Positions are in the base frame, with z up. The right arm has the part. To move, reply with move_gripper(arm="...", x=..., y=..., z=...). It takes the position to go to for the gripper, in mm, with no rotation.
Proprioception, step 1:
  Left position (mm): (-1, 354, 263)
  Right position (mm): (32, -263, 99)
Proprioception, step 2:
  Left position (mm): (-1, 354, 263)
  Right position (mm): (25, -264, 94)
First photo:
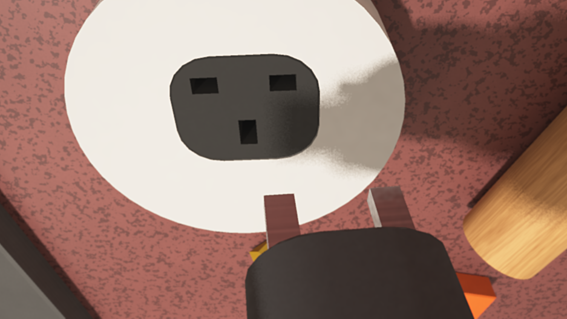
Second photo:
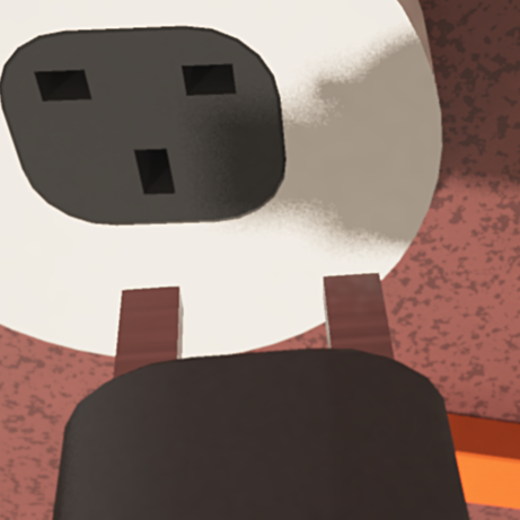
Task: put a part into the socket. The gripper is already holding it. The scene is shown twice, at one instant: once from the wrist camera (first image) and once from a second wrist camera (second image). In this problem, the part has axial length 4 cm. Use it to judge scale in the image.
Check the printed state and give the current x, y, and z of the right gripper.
(25, -264, 94)
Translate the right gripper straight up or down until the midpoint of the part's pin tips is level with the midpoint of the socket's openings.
move_gripper(arm="right", x=25, y=-264, z=51)
